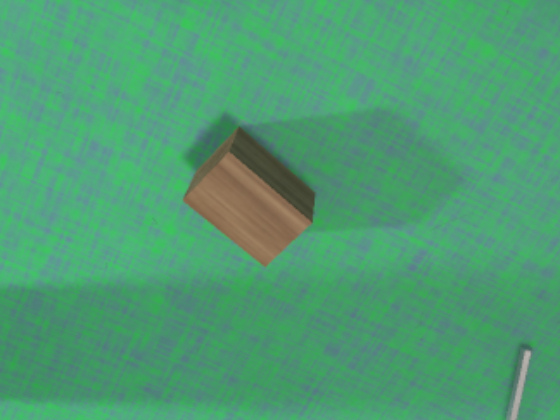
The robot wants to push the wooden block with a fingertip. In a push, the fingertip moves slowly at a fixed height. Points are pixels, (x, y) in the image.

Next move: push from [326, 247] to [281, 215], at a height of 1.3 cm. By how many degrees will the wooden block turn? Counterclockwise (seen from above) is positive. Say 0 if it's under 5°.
0
